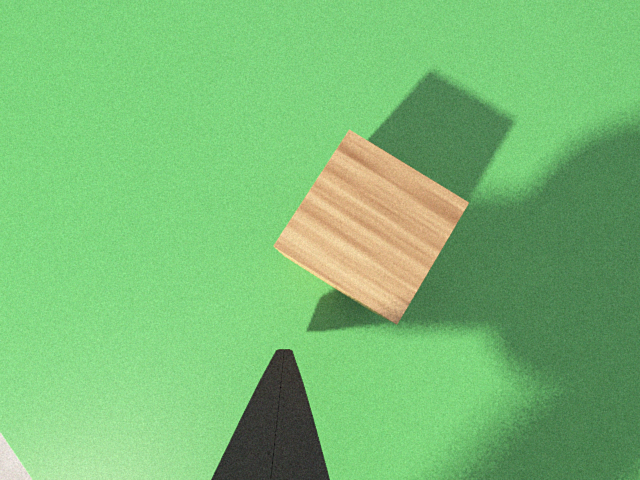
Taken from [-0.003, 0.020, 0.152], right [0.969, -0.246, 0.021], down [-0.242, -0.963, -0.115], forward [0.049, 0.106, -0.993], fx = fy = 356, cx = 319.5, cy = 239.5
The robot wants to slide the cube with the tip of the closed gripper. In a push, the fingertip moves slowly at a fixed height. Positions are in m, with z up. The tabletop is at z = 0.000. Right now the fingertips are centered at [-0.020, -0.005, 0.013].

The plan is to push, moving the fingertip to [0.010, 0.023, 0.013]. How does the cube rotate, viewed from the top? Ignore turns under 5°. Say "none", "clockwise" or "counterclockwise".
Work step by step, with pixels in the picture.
The push goes from [284, 356] to [341, 264].
In the picture, it goes mostly up.
The center of mass is at [362, 233]. Projected to the push's height, it's at [359, 236].
The push's line passes through the center of mass.
Pushing up, through the center of mass, slides it with almost no turn.
Answer: none
